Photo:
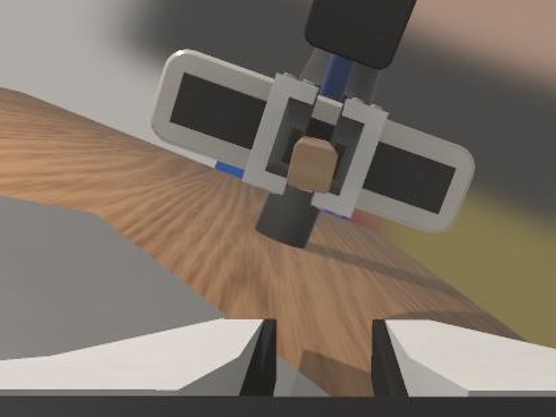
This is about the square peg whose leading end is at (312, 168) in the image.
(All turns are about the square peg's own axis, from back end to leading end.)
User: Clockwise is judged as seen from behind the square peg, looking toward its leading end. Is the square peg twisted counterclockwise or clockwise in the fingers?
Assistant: clockwise
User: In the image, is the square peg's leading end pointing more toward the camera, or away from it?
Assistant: toward
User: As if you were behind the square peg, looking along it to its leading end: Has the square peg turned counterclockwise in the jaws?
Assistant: no
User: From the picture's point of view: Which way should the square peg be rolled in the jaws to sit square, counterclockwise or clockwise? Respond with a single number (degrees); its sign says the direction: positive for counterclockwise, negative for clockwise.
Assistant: -5
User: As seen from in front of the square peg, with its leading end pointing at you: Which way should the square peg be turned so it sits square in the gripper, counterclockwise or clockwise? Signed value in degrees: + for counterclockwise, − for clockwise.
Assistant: -5
